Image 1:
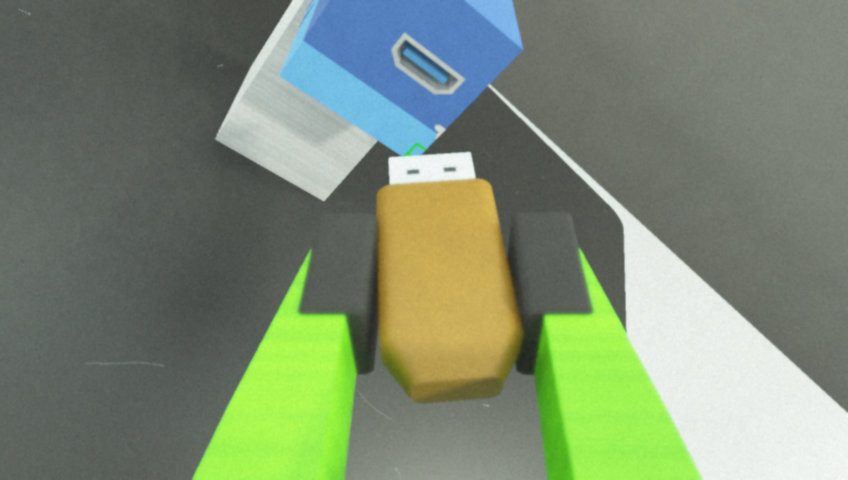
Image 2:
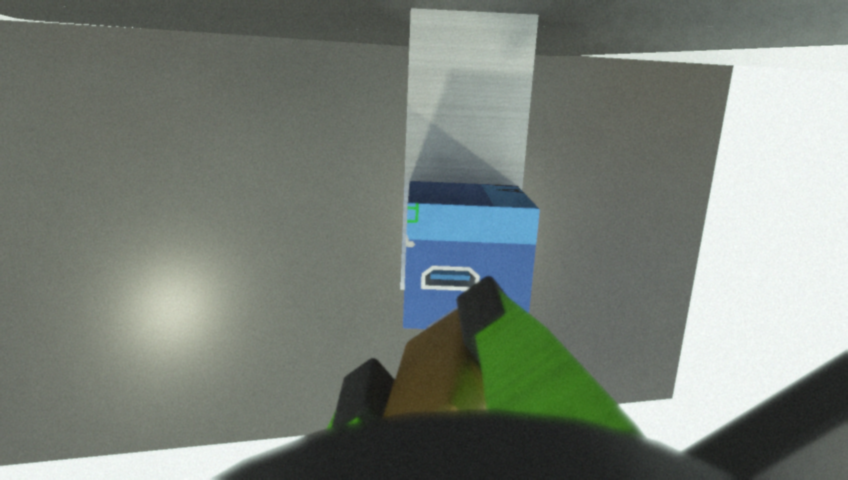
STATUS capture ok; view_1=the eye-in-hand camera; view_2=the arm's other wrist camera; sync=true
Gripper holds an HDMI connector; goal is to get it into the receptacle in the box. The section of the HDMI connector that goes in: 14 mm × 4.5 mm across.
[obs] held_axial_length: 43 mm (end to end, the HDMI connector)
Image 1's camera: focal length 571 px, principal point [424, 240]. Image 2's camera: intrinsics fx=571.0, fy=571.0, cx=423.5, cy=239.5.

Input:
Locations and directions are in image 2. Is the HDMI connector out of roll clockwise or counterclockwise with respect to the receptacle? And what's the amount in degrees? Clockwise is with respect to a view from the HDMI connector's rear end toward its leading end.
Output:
Counterclockwise, 40°
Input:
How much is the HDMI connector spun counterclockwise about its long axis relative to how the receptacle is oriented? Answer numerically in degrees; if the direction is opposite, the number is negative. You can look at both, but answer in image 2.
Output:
+40
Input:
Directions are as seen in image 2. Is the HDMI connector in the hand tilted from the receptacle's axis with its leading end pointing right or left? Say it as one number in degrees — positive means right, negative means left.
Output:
+6
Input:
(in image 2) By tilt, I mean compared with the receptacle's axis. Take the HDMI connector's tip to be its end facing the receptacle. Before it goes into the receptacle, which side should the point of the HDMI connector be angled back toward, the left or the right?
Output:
It should be angled back toward the left.
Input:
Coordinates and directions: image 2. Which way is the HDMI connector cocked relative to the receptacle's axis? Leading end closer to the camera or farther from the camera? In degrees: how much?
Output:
Farther, 1°
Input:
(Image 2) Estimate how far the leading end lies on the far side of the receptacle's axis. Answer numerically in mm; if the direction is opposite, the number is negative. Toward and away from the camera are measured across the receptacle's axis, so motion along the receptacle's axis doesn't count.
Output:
-1
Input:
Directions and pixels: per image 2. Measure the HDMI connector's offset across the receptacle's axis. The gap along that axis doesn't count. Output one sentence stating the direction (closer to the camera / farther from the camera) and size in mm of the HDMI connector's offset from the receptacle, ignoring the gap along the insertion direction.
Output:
The HDMI connector is 1 mm closer to the camera.
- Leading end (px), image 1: [429, 164]
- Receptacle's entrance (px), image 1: [425, 68]
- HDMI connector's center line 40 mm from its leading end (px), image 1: [453, 368]
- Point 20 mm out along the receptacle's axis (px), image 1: [423, 119]
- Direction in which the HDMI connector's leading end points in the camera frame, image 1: [-0.07, -0.74, 0.67]
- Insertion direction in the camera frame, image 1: [0.02, -0.69, 0.72]
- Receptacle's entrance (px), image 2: [450, 278]
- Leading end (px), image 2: [449, 322]
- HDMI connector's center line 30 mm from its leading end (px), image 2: [439, 388]
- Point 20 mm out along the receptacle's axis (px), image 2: [454, 304]
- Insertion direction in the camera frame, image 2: [-0.01, -0.27, 0.96]
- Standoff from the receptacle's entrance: 32 mm
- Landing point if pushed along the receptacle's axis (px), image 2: [443, 276]
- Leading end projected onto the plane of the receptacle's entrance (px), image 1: [431, 75]
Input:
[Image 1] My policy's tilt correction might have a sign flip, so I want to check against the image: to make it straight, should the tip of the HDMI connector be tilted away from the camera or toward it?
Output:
The tip should be tilted away from the camera.
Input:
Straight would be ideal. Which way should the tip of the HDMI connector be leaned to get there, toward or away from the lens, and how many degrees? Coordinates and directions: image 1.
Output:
Away from the lens, 4°
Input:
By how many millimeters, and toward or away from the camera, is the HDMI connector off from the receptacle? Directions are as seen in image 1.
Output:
2 mm away from the camera.
